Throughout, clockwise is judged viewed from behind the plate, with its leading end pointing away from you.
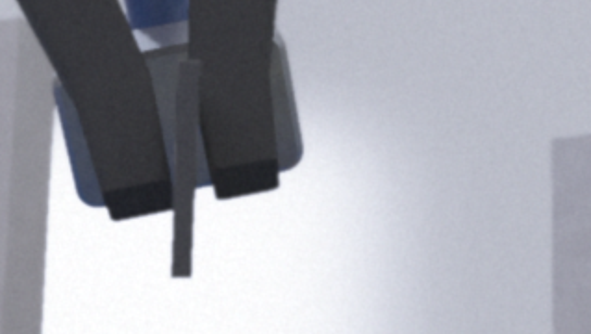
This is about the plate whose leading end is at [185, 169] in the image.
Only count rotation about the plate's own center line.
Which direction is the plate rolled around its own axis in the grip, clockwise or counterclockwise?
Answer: Counterclockwise
